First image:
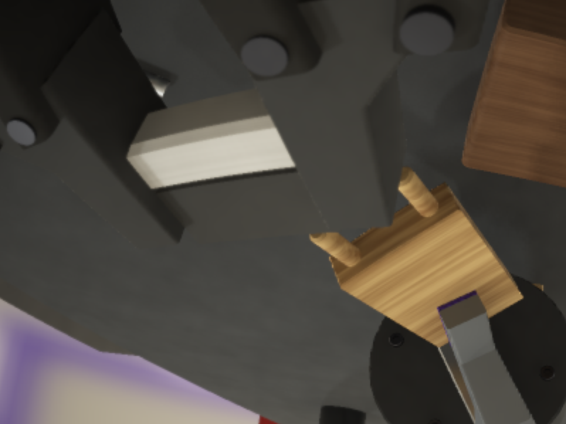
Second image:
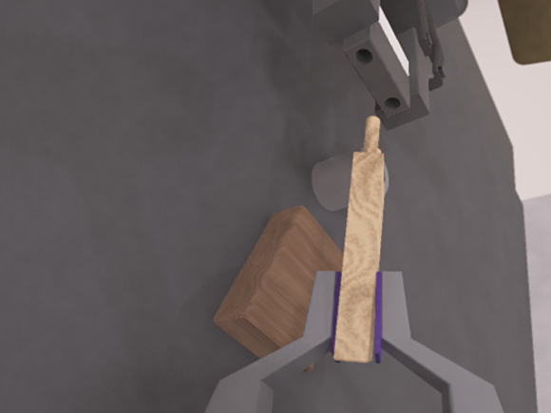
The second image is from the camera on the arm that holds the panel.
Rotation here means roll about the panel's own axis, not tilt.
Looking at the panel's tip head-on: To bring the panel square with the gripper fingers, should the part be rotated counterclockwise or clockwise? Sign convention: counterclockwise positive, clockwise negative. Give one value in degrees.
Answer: 0
